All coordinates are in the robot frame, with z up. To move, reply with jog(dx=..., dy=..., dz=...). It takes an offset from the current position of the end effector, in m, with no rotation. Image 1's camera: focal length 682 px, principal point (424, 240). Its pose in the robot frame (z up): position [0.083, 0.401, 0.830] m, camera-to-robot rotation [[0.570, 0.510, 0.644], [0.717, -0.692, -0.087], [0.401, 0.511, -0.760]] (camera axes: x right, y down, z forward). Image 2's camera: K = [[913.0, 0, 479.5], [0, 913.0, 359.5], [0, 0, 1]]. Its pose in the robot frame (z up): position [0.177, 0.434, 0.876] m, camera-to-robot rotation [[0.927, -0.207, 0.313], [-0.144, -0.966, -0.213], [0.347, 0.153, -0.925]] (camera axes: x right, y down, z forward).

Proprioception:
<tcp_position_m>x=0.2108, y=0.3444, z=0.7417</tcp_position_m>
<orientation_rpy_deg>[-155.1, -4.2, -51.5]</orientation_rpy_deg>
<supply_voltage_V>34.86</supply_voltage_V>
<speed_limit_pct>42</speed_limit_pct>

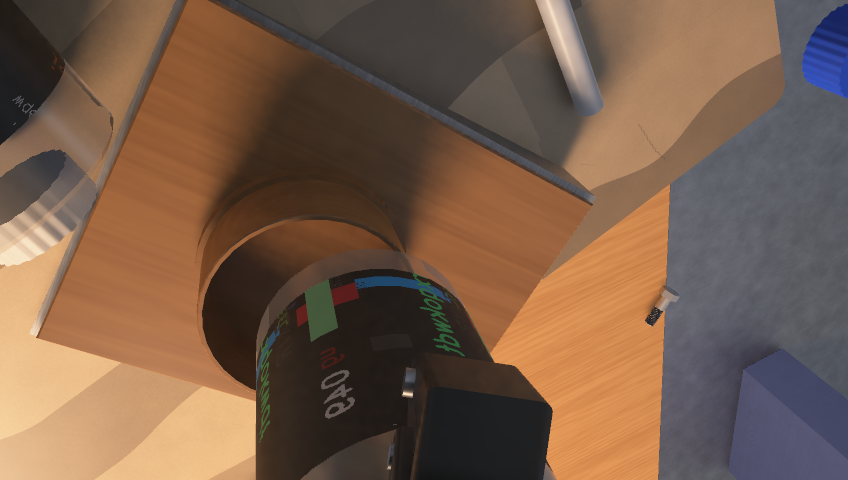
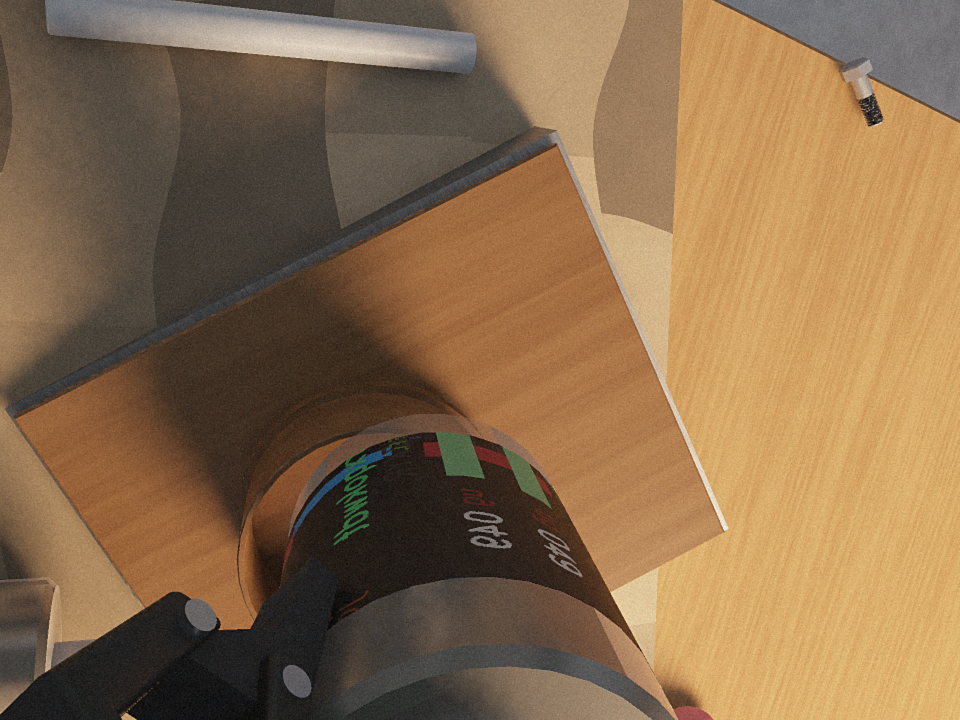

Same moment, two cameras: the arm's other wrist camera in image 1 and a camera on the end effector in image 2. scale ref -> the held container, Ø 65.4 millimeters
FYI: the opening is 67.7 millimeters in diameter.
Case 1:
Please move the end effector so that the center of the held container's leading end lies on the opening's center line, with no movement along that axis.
jog(dx=-0.0116, dy=-0.0088, dz=-0.0029)
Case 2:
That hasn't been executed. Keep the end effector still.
jog(dx=0.0000, dy=0.0000, dz=0.0000)
